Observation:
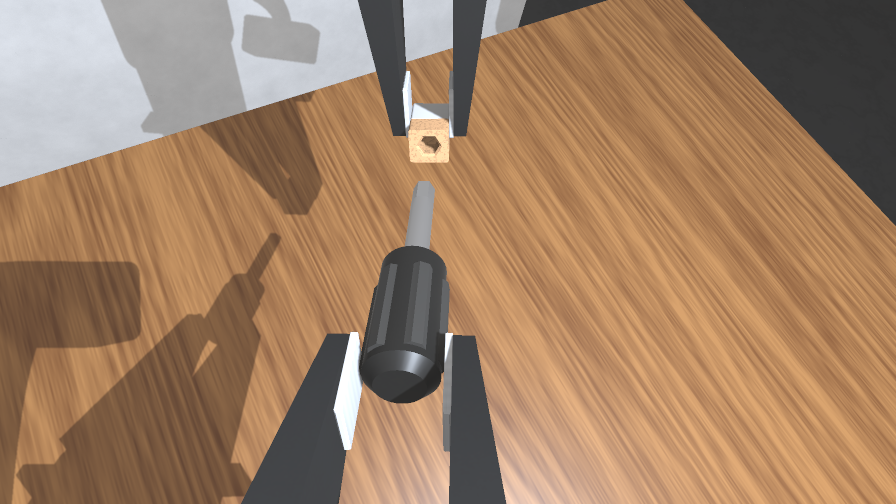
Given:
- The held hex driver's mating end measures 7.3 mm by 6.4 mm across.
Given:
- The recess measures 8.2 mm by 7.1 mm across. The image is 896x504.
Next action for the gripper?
It's lined up and straight, so guide it straight in.
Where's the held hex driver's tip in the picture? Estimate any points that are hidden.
(424, 188)
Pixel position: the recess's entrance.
(428, 146)
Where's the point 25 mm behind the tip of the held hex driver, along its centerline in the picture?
(418, 233)
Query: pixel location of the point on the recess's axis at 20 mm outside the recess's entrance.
(426, 173)
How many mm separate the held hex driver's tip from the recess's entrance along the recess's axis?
29.5 mm
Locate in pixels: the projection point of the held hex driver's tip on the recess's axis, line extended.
(424, 188)
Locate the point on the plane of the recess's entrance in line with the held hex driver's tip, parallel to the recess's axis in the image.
(428, 146)
